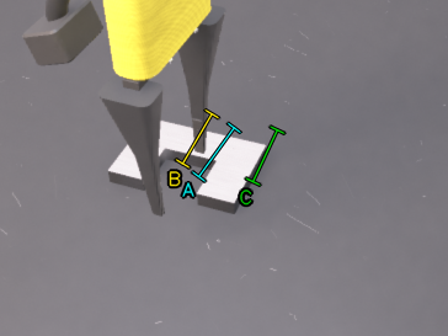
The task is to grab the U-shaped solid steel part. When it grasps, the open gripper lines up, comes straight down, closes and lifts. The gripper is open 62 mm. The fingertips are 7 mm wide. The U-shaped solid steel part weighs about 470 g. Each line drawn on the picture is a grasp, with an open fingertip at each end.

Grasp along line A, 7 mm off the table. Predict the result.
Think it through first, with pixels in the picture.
Open fingertips: [198, 176] and [234, 127]
Way in: clear.
The fingers overlap it by 5 mm from their tips.
Width at the pads: 29 mm
Once gripped, the pads press on it head-on.
Weight: about 470 g
Center of mass: [191, 159], 21 mm horizontally from the middle of where it's gripped
The pads can hold that.
Answer: It's held firmly, and lifts cleanly.
